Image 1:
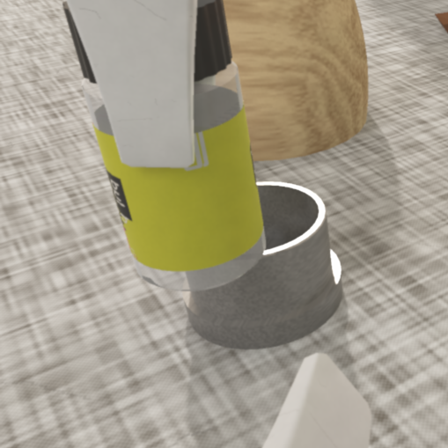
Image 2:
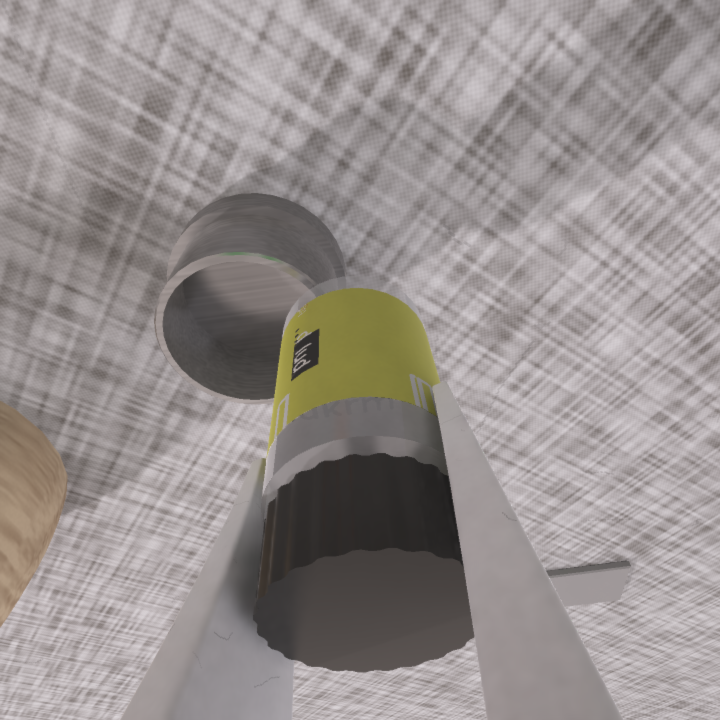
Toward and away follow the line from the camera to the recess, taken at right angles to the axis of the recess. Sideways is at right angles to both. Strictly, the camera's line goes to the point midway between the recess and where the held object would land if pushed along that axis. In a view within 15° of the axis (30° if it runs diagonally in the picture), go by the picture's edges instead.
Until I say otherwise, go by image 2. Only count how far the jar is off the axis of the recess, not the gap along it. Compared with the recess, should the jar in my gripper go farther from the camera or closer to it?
It should go farther from the camera.

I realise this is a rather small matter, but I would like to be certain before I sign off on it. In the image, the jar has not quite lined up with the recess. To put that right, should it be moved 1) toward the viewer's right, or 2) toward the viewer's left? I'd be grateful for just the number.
2
